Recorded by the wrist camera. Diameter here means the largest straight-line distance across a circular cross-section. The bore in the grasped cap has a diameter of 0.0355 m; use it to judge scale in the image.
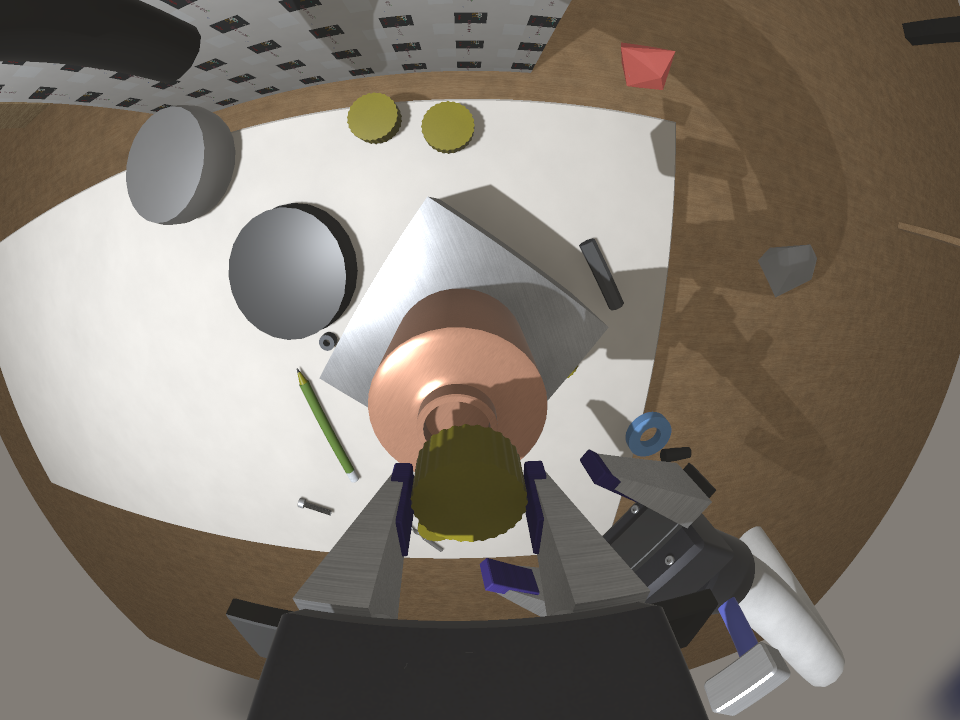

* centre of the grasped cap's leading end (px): (468, 467)
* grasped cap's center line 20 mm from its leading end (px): (469, 504)
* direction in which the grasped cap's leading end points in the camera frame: [-0.04, -0.40, 0.92]
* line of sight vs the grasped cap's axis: 40°
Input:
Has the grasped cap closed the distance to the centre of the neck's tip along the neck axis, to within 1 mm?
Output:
no
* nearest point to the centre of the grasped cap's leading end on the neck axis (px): (456, 461)
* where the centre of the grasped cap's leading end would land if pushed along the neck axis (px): (467, 436)
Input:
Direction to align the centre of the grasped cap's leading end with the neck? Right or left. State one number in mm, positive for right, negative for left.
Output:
-4.6
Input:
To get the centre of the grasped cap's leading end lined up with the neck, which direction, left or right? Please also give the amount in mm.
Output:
left, 4.6 mm
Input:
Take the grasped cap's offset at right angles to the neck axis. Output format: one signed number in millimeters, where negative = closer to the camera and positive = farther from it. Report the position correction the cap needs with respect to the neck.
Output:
-2.8
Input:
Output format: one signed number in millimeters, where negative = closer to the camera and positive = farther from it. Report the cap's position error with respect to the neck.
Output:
2.8
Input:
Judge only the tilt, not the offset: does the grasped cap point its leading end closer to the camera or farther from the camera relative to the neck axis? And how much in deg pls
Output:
0°
